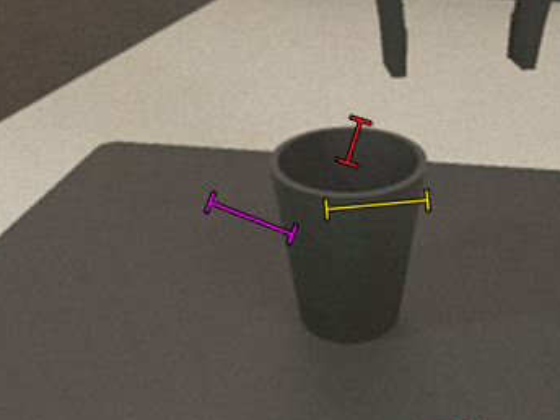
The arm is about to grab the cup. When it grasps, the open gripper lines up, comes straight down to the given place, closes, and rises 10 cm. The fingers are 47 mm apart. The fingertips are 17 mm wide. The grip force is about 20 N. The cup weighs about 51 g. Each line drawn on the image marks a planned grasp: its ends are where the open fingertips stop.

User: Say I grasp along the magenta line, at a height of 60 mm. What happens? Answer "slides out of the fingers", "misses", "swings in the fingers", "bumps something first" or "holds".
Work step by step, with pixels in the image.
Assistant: Open fingertips: [210, 202] and [292, 234]
Way in: a finger hits the cup at [292, 187].
Answer: bumps something first
